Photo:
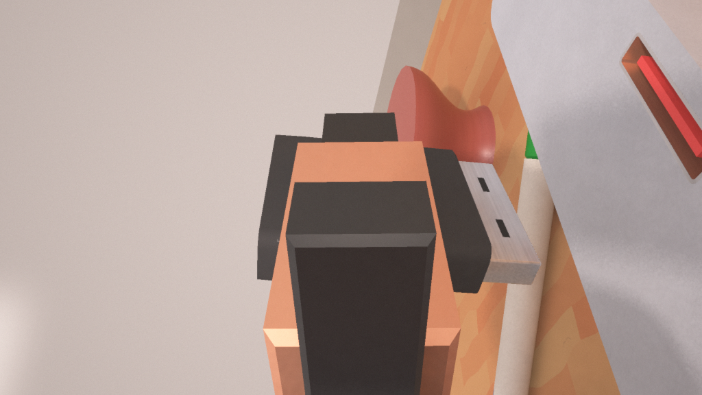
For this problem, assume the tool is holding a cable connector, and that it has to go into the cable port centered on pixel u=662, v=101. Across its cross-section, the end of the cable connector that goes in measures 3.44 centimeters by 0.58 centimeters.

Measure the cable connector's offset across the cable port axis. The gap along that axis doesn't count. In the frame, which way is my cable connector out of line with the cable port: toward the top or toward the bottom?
bottom

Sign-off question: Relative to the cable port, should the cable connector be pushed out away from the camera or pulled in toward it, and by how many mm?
In toward the camera, 12 mm

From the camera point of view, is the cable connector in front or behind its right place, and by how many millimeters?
Behind, 12 mm

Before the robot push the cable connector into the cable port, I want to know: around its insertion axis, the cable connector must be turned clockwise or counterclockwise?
Clockwise

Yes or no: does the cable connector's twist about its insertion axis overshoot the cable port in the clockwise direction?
No

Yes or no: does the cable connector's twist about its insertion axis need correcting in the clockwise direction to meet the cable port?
Yes
